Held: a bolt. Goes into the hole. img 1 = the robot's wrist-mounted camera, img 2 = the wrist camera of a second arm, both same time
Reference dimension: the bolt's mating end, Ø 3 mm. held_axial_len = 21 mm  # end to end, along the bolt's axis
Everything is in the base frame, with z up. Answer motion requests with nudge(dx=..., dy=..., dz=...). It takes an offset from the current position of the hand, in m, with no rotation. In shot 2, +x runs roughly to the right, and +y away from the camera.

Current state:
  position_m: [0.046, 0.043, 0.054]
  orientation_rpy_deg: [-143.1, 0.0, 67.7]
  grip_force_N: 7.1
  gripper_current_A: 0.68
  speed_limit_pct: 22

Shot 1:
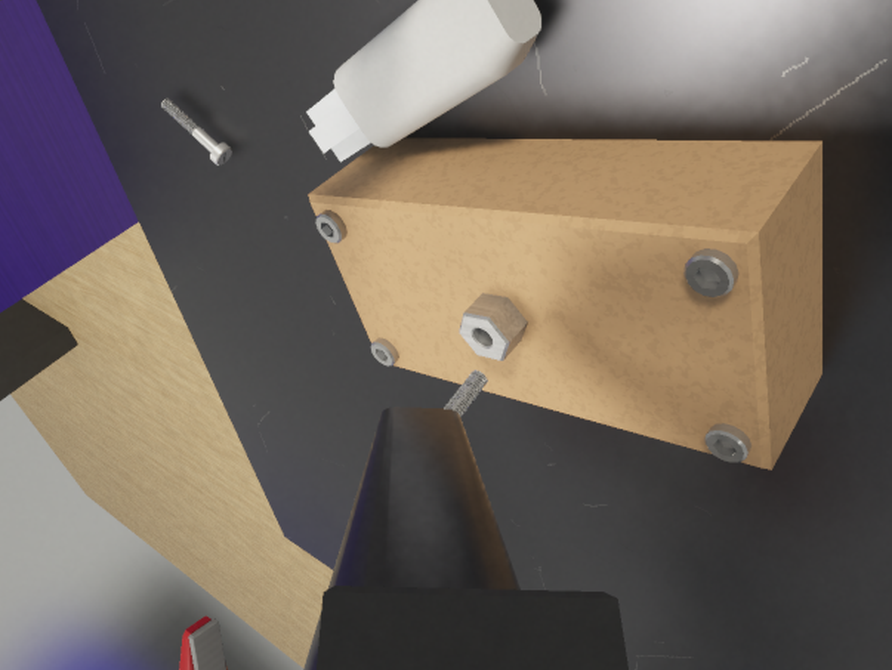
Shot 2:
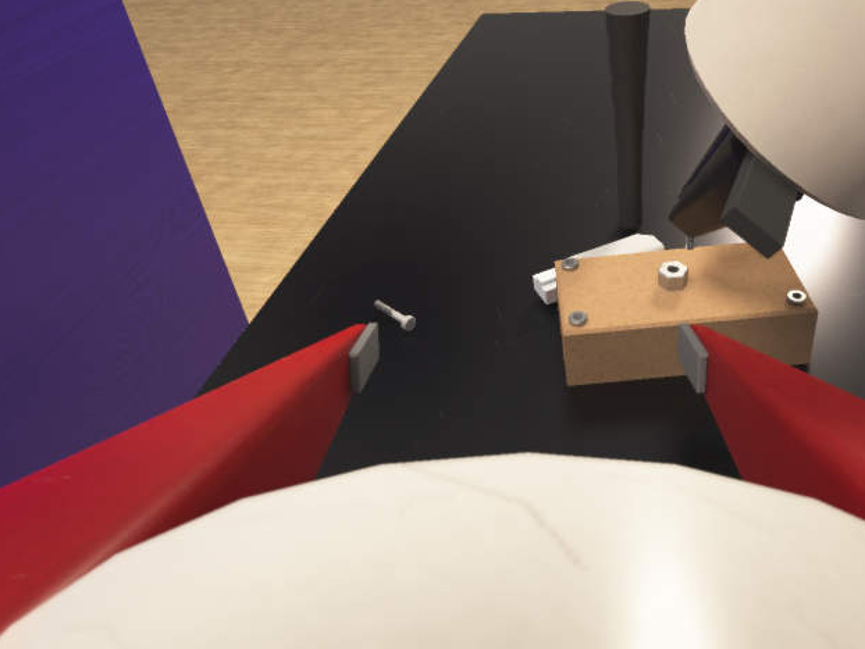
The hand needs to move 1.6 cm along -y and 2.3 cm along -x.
nudge(dx=-0.023, dy=-0.016, dz=0.000)
